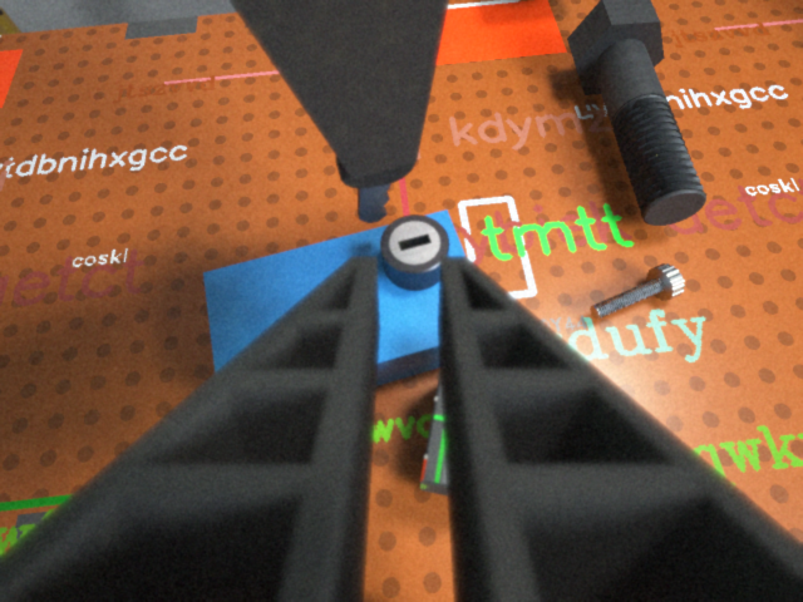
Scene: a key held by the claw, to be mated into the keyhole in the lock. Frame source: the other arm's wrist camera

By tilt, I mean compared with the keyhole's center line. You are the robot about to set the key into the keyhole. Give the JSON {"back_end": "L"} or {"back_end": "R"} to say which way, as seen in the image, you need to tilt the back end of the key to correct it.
{"back_end": "L"}
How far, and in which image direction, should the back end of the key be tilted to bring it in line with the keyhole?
7.3° to the left
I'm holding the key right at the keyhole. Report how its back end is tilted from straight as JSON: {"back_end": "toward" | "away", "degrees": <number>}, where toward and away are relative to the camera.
{"back_end": "toward", "degrees": 5.0}
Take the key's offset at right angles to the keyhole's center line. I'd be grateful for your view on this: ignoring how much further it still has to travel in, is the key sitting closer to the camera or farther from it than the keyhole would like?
farther
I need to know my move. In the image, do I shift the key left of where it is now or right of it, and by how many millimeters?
Right of it, 11.5 mm
